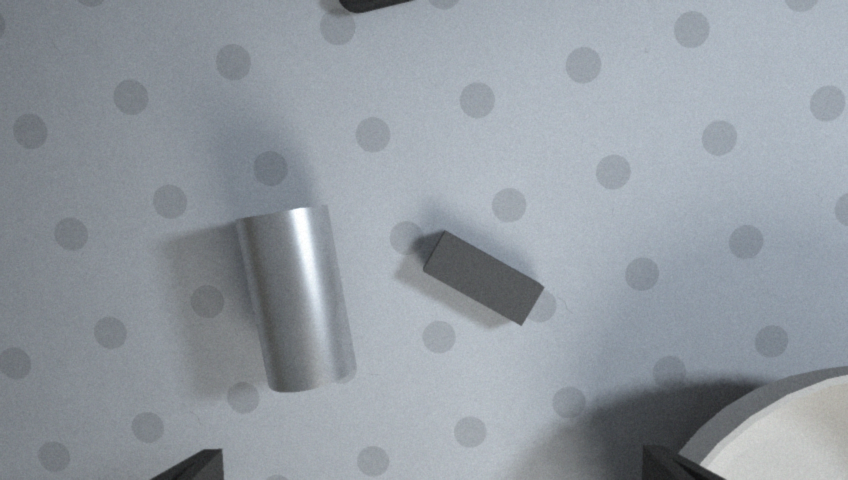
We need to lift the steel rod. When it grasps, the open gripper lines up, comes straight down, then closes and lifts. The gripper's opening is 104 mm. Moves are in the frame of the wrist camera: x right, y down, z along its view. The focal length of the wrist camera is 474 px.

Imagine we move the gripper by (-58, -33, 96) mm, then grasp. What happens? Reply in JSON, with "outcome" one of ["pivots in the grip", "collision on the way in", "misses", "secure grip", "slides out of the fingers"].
{"outcome": "secure grip"}

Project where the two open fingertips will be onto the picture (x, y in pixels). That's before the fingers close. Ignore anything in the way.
(185, 292) and (415, 289)

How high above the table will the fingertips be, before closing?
16 mm

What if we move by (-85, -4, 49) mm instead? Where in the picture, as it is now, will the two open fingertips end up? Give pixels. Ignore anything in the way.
(43, 389) and (336, 386)

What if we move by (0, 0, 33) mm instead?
(267, 417) and (594, 414)

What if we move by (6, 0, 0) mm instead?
(248, 466) and (667, 463)

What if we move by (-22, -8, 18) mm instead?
(171, 408) and (535, 404)
